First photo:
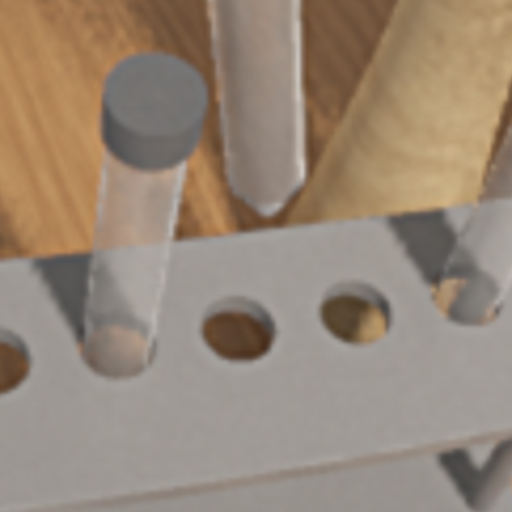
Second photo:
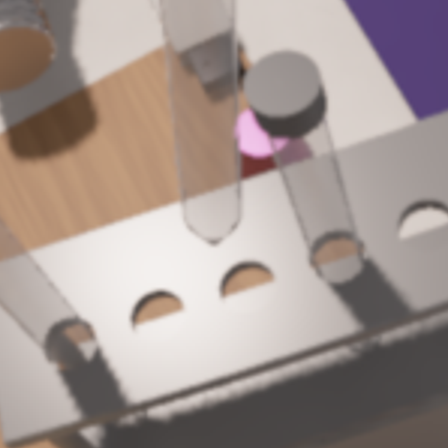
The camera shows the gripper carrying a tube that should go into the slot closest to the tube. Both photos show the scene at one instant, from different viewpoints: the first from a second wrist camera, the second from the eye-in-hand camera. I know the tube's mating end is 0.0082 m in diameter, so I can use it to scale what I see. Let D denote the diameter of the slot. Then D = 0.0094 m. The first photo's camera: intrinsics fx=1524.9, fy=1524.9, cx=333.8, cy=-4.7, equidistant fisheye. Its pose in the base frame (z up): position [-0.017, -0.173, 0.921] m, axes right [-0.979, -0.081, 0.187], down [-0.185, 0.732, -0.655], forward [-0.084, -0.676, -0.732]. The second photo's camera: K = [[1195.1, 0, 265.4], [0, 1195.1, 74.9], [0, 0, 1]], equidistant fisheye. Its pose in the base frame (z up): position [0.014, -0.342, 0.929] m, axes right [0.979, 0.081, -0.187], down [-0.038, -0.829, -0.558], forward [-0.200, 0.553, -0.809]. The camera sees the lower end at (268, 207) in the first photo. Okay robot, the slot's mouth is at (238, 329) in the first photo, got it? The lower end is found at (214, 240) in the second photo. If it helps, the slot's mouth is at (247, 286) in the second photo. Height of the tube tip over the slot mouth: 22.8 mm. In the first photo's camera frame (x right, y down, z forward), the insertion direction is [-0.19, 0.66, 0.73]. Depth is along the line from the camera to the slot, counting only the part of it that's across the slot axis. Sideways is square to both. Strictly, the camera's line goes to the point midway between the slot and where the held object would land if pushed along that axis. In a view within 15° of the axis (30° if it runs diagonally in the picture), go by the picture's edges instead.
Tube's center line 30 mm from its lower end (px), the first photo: (256, 48)
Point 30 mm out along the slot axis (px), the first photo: (276, 193)
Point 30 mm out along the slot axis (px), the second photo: (203, 197)
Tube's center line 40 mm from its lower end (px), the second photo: (201, 64)
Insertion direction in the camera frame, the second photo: [0.19, 0.56, 0.81]
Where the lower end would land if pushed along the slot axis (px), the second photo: (246, 303)
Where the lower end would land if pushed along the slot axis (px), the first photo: (240, 307)

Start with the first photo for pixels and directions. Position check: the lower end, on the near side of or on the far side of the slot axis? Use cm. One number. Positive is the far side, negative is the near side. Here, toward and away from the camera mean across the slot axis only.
0.3

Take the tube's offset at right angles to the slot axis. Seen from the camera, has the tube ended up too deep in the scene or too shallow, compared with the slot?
Too deep

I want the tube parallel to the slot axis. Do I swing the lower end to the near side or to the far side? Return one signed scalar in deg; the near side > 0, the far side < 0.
5.8

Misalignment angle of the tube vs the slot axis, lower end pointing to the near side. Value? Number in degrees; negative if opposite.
-5.8

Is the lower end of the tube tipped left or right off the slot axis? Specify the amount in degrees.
Right, 9.8°

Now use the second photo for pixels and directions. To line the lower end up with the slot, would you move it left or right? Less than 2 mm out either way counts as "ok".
ok

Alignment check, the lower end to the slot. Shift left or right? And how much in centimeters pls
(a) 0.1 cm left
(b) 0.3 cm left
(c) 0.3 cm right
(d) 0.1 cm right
d
